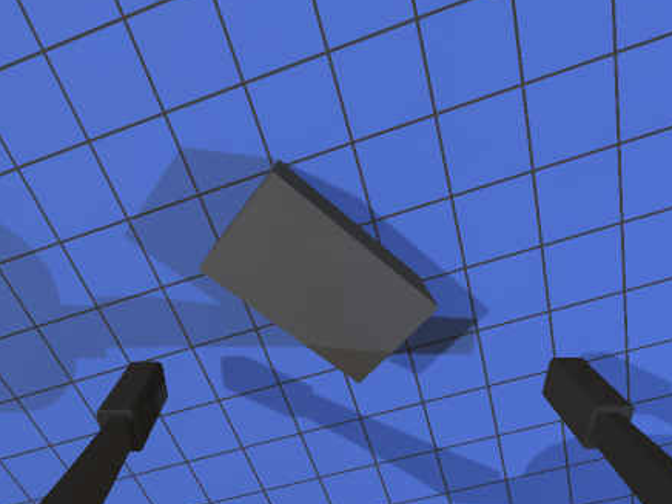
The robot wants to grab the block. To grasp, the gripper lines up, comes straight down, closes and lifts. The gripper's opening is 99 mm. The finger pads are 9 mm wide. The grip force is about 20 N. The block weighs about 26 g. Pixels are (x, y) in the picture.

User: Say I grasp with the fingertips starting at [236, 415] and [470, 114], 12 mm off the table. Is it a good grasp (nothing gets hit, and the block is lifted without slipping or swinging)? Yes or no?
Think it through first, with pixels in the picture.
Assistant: Way in: clear.
The fingers overlap it by 8 mm from their tips.
Width at the pads: 29 mm
Once gripped, the pads press on it about 5° from head-on.
Weight: about 26 g
Center of mass: [319, 273], 5 mm horizontally from the middle of where it's gripped
The pads can hold that.
Answer: Yes
